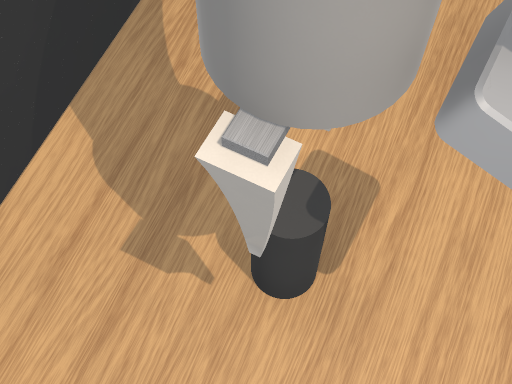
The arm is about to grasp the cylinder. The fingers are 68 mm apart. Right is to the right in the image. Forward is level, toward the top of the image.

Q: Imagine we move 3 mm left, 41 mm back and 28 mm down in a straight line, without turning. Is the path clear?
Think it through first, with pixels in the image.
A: Path of the gripper's tip: [293, 186] to [285, 294]
Height above the table: 100 mm to 72 mm
After 36 mm, a finger hits the cylinder at [318, 198].
Answer: No
